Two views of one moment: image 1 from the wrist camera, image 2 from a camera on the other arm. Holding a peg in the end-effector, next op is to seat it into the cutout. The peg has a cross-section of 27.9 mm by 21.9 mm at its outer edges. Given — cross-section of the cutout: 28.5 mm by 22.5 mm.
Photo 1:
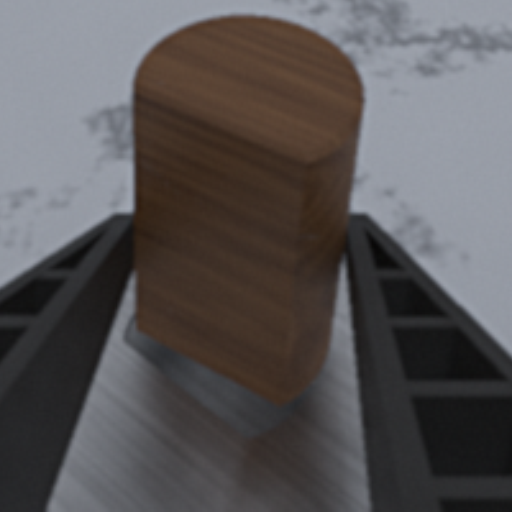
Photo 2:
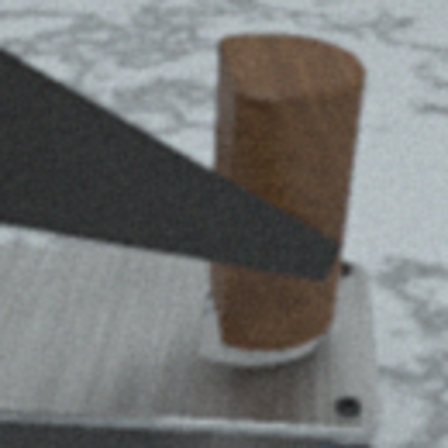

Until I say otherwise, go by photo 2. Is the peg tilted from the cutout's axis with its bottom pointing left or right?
Left
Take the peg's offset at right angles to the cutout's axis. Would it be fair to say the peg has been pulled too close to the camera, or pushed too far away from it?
pulled
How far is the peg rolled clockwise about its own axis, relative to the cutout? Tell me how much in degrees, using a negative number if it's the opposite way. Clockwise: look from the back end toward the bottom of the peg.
-10
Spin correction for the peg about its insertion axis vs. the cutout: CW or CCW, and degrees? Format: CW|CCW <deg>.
CW 10
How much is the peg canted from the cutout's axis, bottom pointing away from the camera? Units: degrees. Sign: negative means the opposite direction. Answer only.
2
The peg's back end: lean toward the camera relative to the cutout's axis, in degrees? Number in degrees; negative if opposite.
2
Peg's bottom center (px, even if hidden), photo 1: (234, 325)
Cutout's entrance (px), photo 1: (221, 345)
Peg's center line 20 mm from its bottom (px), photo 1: (240, 227)
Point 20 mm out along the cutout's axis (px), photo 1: (218, 248)
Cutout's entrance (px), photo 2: (247, 323)
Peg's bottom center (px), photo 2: (257, 311)
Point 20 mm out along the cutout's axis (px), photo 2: (250, 221)
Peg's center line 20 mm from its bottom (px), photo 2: (265, 210)
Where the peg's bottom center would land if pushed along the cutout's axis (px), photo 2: (257, 326)
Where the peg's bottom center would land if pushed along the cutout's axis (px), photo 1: (234, 339)
